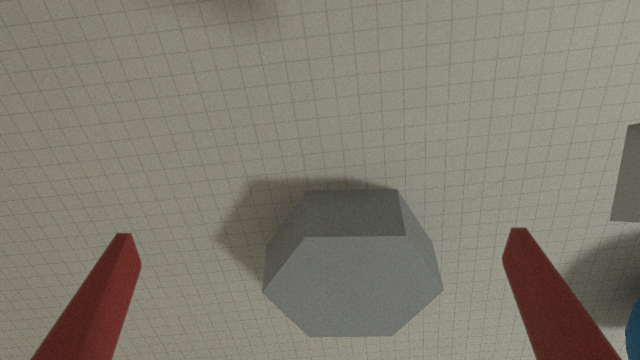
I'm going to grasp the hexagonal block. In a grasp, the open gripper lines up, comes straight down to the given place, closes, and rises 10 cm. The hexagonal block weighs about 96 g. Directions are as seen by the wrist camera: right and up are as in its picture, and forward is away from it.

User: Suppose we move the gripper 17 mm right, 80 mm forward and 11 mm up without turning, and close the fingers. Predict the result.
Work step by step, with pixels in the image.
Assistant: Open fingertips: [250, 194] and [477, 190]
Their height above the table: 9 mm
Way in: clear.
The fingers overlap it by 18 mm from their tips.
They only catch its edge, so the first finger pushes it aside.
Answer: A finger catches its edge, and pushes it aside.

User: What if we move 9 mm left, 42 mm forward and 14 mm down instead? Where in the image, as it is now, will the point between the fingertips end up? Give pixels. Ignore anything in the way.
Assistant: [292, 272]

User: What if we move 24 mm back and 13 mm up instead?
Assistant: [321, 192]
